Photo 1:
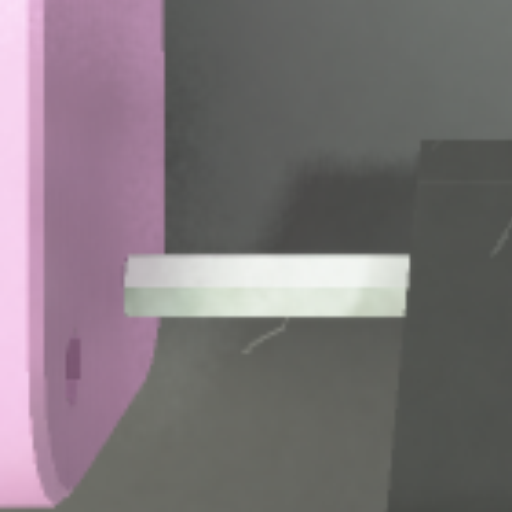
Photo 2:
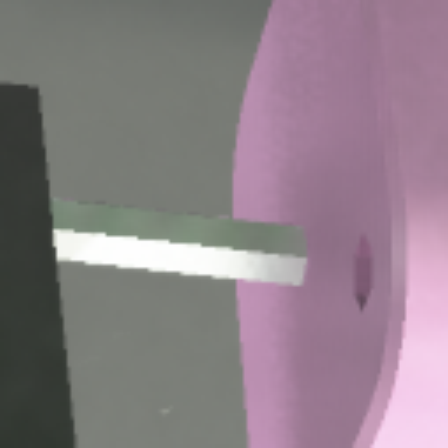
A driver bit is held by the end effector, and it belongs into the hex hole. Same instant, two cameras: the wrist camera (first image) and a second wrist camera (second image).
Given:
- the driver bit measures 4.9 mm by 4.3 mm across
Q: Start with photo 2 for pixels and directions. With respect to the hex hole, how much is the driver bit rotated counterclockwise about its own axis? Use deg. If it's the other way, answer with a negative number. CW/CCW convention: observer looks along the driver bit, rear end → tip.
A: +21

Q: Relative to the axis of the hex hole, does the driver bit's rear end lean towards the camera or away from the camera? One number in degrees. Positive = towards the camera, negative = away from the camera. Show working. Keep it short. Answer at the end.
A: Tip at (303, 255)
10 mm back along its center line: (174, 241)
If it were straight, that would be at (174, 242)
The difference has a component of 0.4 px towards the camera
At about 2.2 px/mm, that's 0.4 / 2.2 = 0.2 mm
Its rear end leans asin(0.2 / 10) = 1° that way, so its tip points away from the camera
Answer: +1

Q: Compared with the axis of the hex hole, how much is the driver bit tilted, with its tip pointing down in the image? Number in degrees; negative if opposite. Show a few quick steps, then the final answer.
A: Tip at (303, 255)
10 mm back along its center line: (174, 241)
If it were straight, that would be at (174, 242)
The difference has a component of 1.0 px up in the image
At about 13.59 px/mm, that's 1.0 / 13.59 = 0.1 mm
Its rear end leans asin(0.1 / 10) = 1° that way, so its tip points down in the image
Answer: +1

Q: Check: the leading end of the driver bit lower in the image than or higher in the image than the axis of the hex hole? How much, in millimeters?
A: 0.7 mm higher

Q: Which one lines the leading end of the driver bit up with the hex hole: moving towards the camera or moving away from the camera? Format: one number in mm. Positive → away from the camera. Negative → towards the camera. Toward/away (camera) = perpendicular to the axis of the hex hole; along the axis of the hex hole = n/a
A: -6.4

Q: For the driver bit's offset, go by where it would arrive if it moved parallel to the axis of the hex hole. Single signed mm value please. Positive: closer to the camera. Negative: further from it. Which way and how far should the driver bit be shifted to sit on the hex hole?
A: 6.4

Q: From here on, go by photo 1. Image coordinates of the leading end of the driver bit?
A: (125, 285)

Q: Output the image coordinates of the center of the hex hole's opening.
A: (73, 367)

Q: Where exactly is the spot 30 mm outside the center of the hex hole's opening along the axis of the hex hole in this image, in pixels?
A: (492, 358)

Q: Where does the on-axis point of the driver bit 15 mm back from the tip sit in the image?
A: (329, 285)

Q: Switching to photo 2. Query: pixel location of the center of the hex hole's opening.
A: (362, 271)

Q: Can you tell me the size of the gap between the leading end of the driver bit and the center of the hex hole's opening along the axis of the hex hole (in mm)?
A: 3.0

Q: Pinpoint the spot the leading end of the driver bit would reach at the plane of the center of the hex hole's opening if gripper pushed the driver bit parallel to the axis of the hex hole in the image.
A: (342, 259)

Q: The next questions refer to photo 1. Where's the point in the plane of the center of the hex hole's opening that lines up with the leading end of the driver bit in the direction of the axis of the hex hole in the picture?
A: (84, 285)

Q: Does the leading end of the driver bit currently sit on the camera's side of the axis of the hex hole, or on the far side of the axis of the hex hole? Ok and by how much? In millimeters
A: 3.1 mm to the far side

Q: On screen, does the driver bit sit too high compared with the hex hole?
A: Yes

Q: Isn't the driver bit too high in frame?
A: Yes
